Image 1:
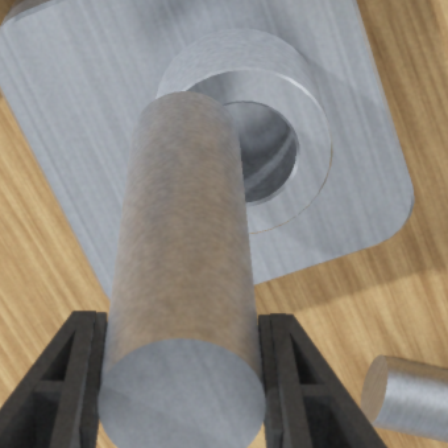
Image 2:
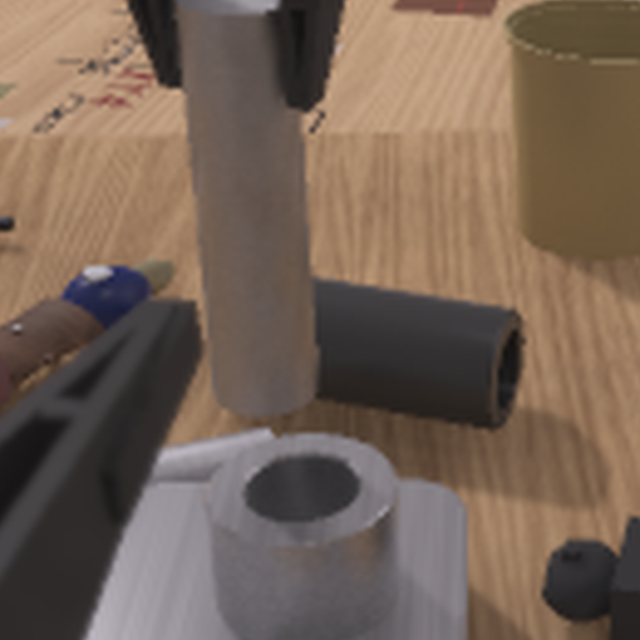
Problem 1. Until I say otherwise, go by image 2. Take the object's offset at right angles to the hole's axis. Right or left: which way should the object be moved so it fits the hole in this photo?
right

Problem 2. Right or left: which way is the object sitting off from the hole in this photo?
left

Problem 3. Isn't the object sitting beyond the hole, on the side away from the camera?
Yes
